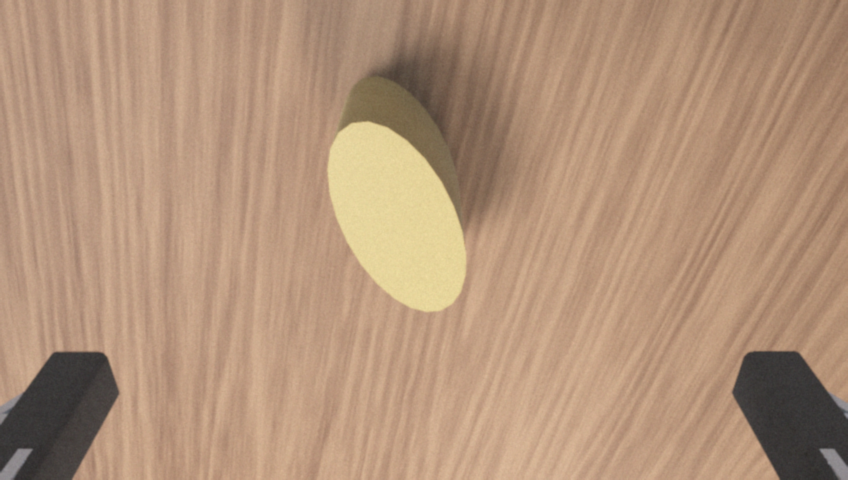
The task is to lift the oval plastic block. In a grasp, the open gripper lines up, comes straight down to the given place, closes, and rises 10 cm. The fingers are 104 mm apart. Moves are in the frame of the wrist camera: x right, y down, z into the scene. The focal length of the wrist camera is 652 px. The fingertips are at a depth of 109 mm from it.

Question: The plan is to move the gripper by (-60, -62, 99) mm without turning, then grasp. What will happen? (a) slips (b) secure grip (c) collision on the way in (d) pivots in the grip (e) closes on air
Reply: c

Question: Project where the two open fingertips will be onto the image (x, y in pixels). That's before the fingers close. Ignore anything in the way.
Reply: (72, 115) and (398, 114)
